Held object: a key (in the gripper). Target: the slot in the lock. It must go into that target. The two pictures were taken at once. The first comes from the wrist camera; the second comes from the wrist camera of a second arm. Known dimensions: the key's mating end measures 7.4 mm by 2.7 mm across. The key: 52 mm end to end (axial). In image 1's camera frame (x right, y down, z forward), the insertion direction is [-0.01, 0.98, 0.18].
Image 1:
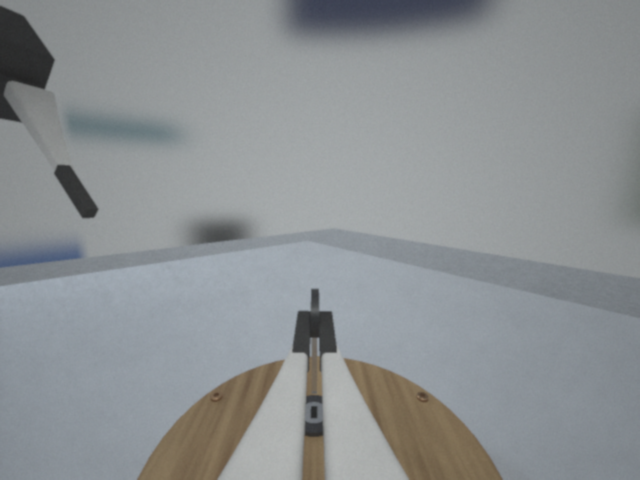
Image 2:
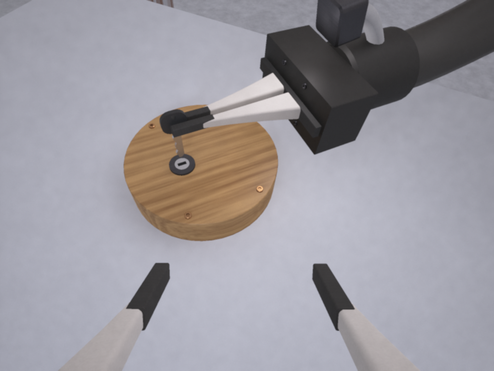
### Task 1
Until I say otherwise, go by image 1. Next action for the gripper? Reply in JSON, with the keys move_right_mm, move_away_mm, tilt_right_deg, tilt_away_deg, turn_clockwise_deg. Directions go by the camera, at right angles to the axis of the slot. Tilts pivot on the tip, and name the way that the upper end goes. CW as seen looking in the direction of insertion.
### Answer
{"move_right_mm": 0.1, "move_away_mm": 0.0, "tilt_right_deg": 0, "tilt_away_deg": 0, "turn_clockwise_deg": 0}
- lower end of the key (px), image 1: (314, 391)
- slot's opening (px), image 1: (314, 412)
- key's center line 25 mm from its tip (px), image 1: (314, 345)
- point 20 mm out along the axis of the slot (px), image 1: (314, 376)
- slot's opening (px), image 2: (182, 163)
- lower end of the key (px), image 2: (180, 155)
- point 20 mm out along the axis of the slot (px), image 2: (179, 149)
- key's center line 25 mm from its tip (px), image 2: (176, 136)
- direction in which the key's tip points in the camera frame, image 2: [-0.05, 0.56, 0.83]
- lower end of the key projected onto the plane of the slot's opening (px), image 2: (182, 163)
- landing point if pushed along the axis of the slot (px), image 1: (314, 412)
